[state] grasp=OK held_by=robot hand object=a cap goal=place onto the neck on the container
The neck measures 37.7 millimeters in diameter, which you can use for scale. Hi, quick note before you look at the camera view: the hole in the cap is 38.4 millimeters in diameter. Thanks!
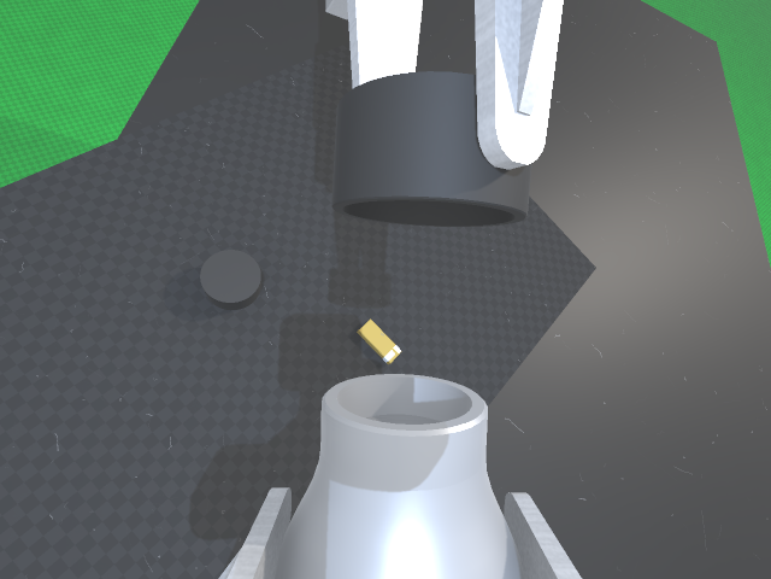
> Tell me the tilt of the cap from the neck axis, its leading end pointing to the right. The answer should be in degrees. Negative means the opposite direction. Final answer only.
-2

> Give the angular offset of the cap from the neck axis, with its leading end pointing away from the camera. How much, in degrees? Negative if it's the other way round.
0

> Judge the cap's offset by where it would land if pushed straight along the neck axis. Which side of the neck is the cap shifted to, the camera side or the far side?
The far side, 1.6 mm.

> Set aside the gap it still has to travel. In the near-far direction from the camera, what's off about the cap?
It's too far from the camera.

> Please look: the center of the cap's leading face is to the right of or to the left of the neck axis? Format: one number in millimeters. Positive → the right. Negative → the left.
+3.8
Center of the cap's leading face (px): (426, 215)
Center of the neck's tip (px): (404, 396)
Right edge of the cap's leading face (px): (523, 220)
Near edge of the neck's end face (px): (400, 430)
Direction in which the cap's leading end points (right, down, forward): [-0.06, 1.00, 0.06]
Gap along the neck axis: 41.7 mm
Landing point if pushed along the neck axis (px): (420, 395)
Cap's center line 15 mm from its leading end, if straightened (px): (429, 148)
